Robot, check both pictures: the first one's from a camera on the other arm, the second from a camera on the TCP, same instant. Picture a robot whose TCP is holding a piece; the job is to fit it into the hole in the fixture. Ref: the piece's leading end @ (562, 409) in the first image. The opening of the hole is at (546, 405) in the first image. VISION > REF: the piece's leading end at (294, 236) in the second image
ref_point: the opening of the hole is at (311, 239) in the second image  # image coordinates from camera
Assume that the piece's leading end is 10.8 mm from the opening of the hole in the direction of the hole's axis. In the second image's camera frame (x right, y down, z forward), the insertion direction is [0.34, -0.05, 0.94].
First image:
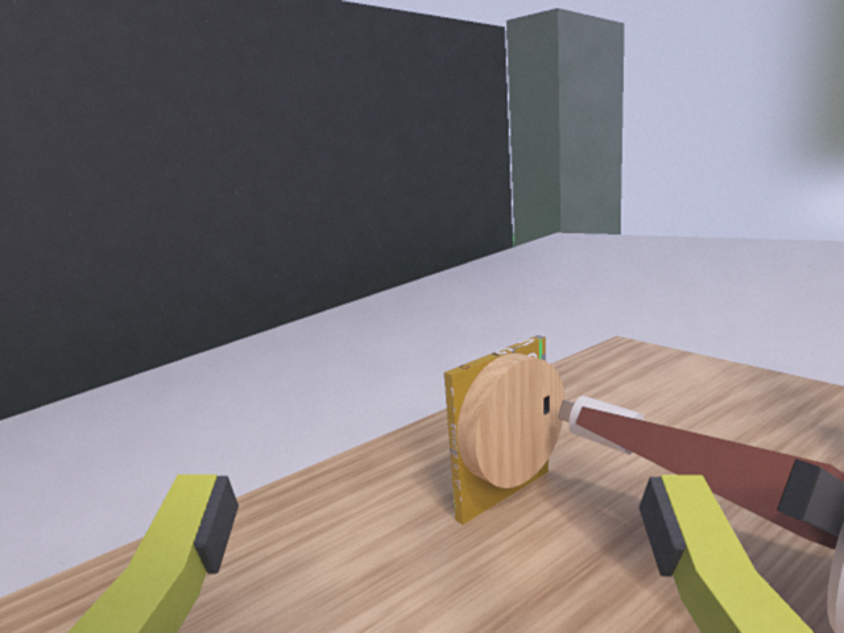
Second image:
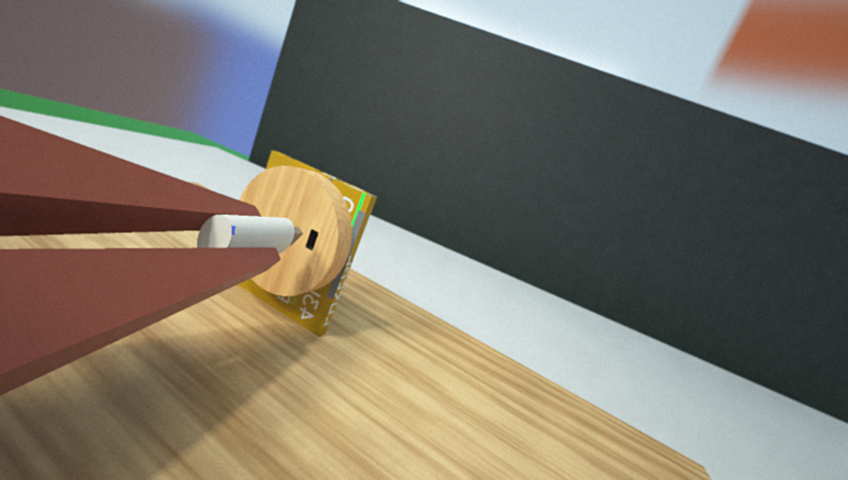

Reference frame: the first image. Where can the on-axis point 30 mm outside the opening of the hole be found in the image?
(599, 423)

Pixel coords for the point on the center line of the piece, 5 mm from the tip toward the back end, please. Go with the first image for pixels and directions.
(570, 412)

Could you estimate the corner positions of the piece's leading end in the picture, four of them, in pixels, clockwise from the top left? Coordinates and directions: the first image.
(562, 399), (567, 401), (562, 419), (557, 417)

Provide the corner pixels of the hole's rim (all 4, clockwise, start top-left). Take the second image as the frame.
(311, 228), (319, 232), (312, 251), (304, 247)

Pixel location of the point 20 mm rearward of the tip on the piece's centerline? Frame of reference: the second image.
(258, 236)

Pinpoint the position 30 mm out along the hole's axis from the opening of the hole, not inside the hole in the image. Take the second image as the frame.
(262, 243)

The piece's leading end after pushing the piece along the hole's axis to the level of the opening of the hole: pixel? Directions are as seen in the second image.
(310, 235)

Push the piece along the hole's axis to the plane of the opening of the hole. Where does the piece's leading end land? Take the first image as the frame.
(544, 403)

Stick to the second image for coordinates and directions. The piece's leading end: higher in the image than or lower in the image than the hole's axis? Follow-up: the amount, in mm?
2.1 mm higher

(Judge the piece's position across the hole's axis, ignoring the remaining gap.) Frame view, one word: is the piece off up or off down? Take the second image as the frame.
up

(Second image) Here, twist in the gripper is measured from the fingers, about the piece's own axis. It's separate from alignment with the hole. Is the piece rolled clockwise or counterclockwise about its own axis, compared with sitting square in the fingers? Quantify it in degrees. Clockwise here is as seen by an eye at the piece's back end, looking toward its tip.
6 degrees counterclockwise

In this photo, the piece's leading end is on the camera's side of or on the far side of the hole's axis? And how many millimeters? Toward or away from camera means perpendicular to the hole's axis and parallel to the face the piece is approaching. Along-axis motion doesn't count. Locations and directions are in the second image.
0.7 mm to the far side

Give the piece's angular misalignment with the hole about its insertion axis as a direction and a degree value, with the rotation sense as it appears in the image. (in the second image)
clockwise 28 deg

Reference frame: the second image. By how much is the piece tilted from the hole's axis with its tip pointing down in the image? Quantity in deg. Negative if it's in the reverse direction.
1

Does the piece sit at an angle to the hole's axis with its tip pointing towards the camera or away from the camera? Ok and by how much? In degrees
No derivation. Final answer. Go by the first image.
2 degrees away

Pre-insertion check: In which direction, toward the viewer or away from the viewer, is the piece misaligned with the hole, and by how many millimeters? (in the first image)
Toward the viewer, 2.1 mm

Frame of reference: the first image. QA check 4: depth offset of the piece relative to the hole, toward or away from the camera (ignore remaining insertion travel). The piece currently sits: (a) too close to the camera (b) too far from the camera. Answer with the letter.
a
